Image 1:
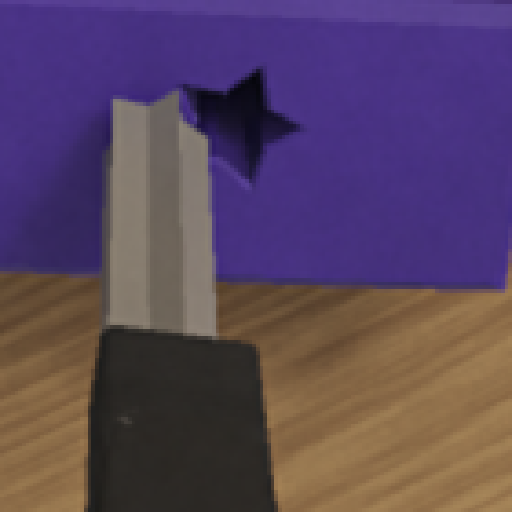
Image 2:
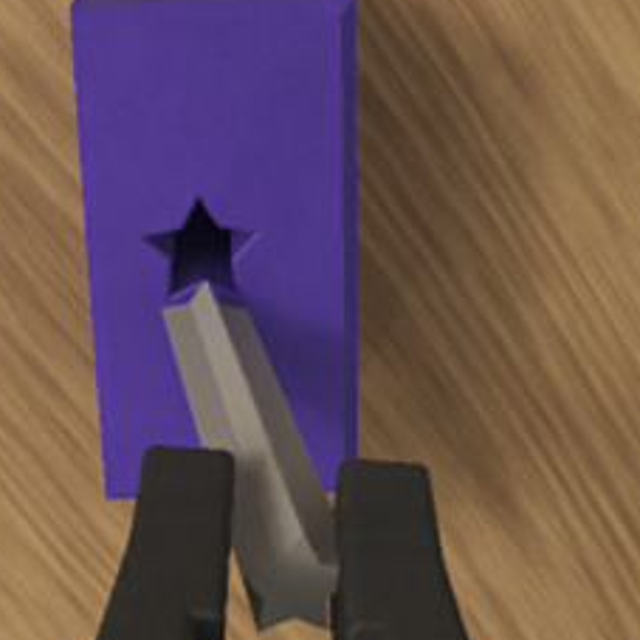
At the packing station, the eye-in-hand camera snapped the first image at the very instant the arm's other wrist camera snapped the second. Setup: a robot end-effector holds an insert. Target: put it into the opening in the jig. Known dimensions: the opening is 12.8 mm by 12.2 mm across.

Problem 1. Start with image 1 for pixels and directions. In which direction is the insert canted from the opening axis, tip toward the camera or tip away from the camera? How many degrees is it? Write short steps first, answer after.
If it were straight, the insert would be seen about 25° from end-on
It's seen about 33° from end-on
Its back end leans 33 - 25 = 8° away from the camera, so its tip points toward the camera
Final answer: 8° toward
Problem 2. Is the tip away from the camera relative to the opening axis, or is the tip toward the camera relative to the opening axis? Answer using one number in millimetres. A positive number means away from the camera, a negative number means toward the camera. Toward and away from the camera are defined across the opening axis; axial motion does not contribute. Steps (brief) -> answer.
Image 1: tip at x=153, y=131, opening at x=234, y=127
Image 2: tip at x=203, y=322, opening at x=201, y=253
Let g be the gap along the axis, d the offset away from image 1's camera, and s the offset to the right in image 1
s ≈ -8.0 mm
In image 1 it looks -0.4 mm out along the axis: 0.42 g + 0.9 d + 0.04 s = -0.4
In image 2 it looks 0.3 mm across the axis (right is positive): 0.98 d - 0.17 s = 0.3
Solving: g = 2.1 mm, d = -1.1 mm
Final answer: -1.1
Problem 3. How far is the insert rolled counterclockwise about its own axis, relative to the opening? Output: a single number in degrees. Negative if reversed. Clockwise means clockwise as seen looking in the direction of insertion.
-5
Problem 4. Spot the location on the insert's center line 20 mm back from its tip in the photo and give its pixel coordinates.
x=154, y=251
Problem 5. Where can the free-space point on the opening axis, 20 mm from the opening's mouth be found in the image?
x=244, y=220
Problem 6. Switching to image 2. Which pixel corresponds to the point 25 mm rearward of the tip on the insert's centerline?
x=233, y=407
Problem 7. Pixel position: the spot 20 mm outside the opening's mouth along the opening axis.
x=200, y=314
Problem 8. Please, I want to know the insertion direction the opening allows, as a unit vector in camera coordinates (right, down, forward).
[-0.01, -0.54, 0.84]
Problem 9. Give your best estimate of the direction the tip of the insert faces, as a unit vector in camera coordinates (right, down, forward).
[-0.15, -0.52, 0.84]
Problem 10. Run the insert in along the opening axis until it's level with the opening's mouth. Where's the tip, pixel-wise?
x=203, y=316
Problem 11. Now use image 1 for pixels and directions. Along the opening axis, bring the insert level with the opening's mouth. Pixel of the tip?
x=153, y=122
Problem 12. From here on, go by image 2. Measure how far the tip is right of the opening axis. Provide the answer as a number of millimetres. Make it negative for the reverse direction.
0.3
